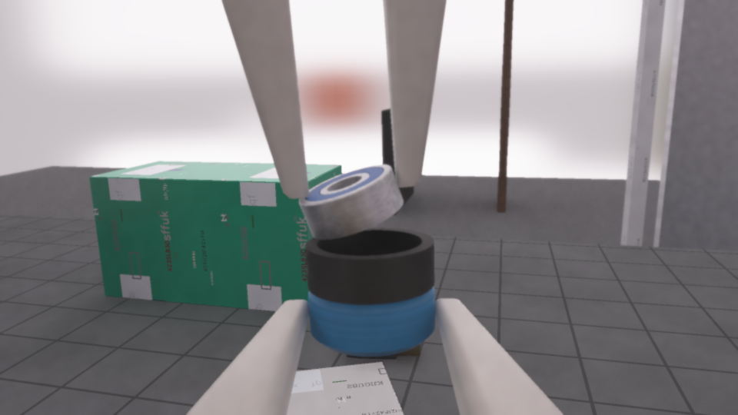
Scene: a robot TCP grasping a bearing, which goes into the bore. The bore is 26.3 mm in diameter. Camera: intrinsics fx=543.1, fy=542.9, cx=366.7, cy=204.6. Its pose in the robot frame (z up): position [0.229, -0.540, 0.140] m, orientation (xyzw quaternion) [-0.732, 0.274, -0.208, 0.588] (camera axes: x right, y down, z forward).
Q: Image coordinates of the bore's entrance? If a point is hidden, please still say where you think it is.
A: [369, 241]

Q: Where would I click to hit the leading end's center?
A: [357, 216]

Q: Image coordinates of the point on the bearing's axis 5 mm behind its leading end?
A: [350, 199]

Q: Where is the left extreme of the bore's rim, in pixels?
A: [317, 243]

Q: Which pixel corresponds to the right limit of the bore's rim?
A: [422, 239]

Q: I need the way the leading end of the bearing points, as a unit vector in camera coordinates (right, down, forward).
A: [0.34, 0.90, 0.27]

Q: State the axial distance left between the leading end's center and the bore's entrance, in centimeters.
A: 0.48

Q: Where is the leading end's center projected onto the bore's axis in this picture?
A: [368, 223]

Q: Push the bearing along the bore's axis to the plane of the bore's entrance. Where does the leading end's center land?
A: [358, 234]

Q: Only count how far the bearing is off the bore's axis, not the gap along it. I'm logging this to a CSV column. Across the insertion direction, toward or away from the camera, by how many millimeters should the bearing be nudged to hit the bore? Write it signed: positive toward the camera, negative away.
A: 8.4

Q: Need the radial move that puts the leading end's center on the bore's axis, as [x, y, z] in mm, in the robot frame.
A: [-3.1, -8.4, 0.4]

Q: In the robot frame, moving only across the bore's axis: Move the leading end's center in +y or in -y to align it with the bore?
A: -y

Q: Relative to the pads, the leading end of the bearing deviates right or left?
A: right

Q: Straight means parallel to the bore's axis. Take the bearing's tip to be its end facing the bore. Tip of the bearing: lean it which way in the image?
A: Left

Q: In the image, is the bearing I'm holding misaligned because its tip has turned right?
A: Yes

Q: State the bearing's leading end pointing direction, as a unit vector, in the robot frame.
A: [0.29, -0.16, -0.95]

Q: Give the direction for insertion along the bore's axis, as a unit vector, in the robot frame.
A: [-0.02, -0.05, -1.00]

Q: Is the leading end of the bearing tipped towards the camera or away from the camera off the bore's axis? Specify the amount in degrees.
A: 6.2° away

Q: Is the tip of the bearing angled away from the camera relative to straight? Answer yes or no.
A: yes
